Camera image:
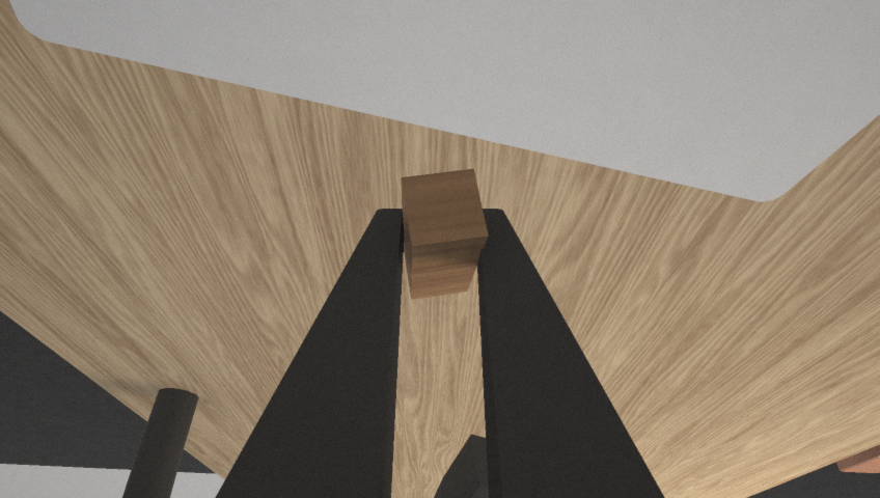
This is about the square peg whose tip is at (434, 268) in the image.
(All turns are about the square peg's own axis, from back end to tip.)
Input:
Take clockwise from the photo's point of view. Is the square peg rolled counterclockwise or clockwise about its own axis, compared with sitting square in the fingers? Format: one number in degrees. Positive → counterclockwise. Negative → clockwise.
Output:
10

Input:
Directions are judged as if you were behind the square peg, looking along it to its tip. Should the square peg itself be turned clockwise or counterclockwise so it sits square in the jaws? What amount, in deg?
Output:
10° clockwise

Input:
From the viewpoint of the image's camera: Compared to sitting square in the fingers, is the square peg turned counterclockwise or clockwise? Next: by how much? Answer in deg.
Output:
10° counterclockwise

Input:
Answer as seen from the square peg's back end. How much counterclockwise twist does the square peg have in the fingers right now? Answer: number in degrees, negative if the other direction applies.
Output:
10
